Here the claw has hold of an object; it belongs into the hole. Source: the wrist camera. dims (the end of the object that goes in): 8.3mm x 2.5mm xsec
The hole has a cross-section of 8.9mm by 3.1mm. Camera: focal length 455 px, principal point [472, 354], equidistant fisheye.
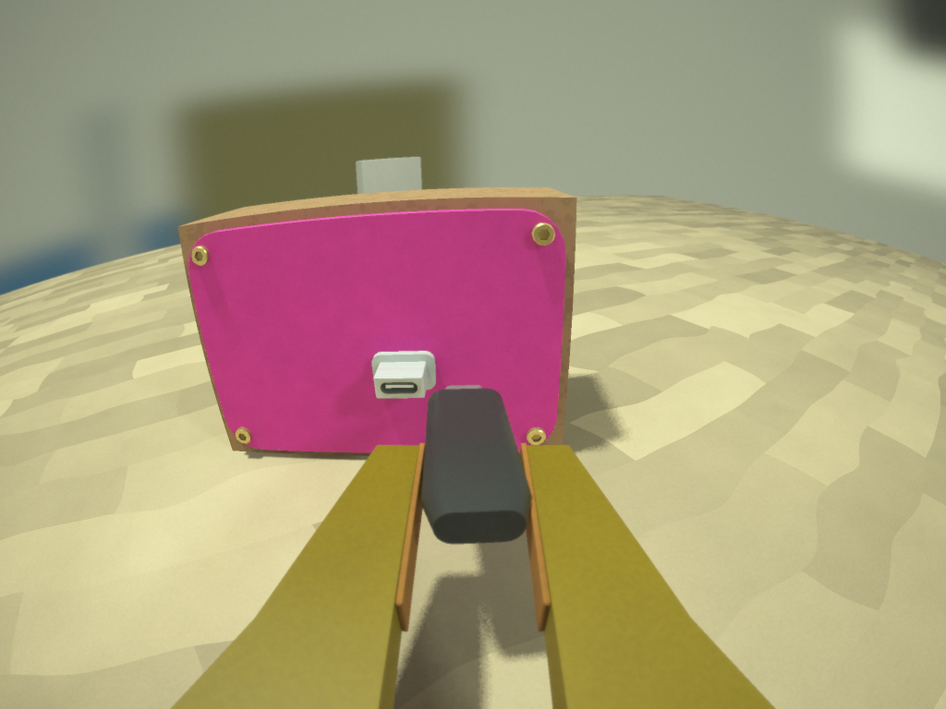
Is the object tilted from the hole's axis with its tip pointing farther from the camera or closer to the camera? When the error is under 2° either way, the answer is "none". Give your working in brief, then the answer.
Tip at [463, 390]
30 mm back along its center line: [472, 461]
If it were straight, that would be at [460, 479]
The difference has a component of 18.3 px closer to the camera
At about 4.9 px/mm, that's 18.3 / 4.9 = 3.7 mm
Its rear end leans asin(3.7 / 30) = 7° that way, so its tip points farther from the camera
So: Farther
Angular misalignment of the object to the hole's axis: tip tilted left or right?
Left
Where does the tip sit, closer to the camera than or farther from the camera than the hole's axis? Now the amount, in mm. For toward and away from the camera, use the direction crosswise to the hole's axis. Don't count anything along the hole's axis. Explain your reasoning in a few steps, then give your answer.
Tip at [463, 390], hole at [398, 388]
Gap along the axis ≈ 5.3 mm
Pushed straight in, it lands at [464, 379]
Its miss has a component of 20.4 px closer to the camera
Scale that way ≈ 3.83 px/mm
Offset = 20.4 / 3.83 = 5.3 mm
So: 5.3 mm closer
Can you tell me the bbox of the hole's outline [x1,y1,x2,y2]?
[380, 382, 417, 393]
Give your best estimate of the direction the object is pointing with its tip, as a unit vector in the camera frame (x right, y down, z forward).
[-0.06, -0.30, 0.95]
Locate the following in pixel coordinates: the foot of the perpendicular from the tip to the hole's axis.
[395, 399]
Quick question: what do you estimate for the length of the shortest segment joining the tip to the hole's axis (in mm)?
15.4
